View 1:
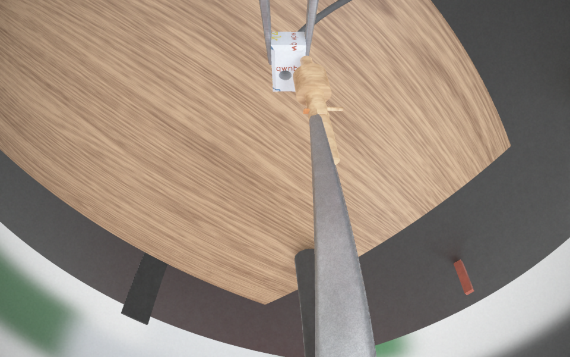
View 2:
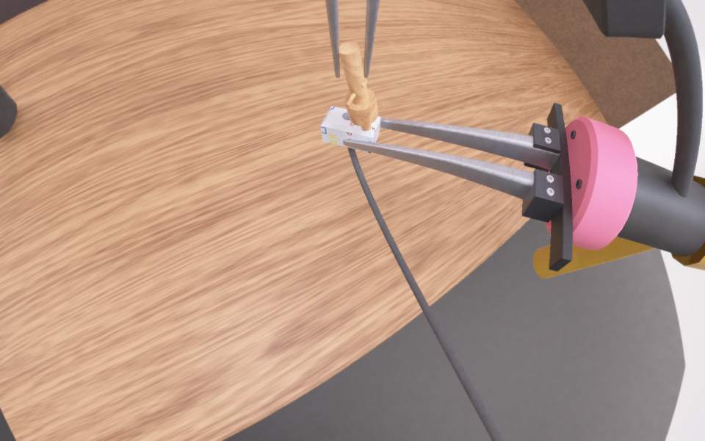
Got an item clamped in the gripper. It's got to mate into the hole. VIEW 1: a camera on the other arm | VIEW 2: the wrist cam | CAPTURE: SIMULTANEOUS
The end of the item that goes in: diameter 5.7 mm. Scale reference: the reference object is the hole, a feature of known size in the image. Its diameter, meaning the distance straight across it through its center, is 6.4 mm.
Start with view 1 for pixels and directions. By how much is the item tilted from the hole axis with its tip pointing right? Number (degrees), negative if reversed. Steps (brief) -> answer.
Tip at (305, 59)
30 mm back along its center line: (317, 109)
If it were straight, that would be at (310, 103)
The difference has a component of 7.6 px right
At about 2.54 px/mm, that's 7.6 / 2.54 = 3.0 mm
Its back end leans asin(3.0 / 30) = 6° that way, so its tip points left
Final answer: -6

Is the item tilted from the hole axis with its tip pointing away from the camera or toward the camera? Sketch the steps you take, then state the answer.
Tip at (305, 59)
30 mm back along its center line: (317, 109)
If it were straight, that would be at (310, 103)
The difference has a component of 7.1 px away from the camera
At about 1.79 px/mm, that's 7.1 / 1.79 = 4.0 mm
Its back end leans asin(4.0 / 30) = 8° that way, so its tip points toward the camera
Final answer: Toward

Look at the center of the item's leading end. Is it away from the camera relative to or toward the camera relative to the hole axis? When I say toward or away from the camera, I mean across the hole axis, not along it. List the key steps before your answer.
View 1: tip at (305, 59), hole at (285, 75)
View 2: tip at (366, 127), hole at (347, 116)
Let g be the gap along the axis, d the offset away from view 1's camera, and s the offset to the right in view 1
s ≈ 10.4 mm
In view 1 it looks -7.5 mm out along the axis: 0.61 g + 0.79 d - 0.05 s = -7.5
In view 2 it looks 9.4 mm across the axis (right is positive): -0.96 d - 0.28 s = 9.4
Solving: g = 5.2 mm, d = -12.8 mm
Final answer: Toward

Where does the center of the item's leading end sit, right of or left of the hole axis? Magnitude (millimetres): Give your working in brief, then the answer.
Tip at (305, 59), hole at (285, 75)
Gap along the axis ≈ 5.1 mm
Pushed straight in, it lands at (305, 54)
Its miss has a component of 21.0 px right
Scale that way ≈ 2.02 px/mm
Offset = 21.0 / 2.02 = 10.4 mm
Final answer: Right, 10.4 mm
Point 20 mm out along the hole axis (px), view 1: (285, 101)
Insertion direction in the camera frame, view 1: [0.00, -0.87, 0.49]
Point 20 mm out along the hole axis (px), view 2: (347, 89)
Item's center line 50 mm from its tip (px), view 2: (349, 54)
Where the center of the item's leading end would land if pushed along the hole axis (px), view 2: (365, 133)

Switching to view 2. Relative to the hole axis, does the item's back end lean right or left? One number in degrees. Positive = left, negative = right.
9
